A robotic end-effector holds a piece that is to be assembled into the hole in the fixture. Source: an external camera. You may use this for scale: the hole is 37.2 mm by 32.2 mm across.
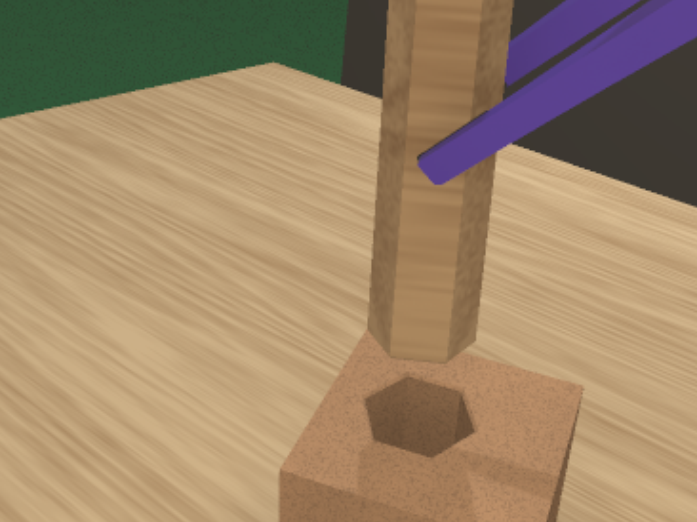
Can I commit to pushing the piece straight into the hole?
No. Swing the piece's back end 8 degrees to the near side, pivoting on its tip. Twist it 14 degrees clockwise, as seen from its back end. Move the piece 2 mm right and 8 mm to the far side. Then push it straight in.

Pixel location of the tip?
(420, 337)

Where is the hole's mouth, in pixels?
(419, 412)

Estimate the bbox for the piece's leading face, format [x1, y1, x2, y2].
[372, 314, 468, 363]

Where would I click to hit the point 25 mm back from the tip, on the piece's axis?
(427, 261)

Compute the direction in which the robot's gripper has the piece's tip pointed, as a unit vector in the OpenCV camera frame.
[-0.06, 0.93, 0.36]

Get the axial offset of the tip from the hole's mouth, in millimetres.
36 mm

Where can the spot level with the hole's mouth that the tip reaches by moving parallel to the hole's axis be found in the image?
(412, 429)

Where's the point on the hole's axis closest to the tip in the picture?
(428, 322)
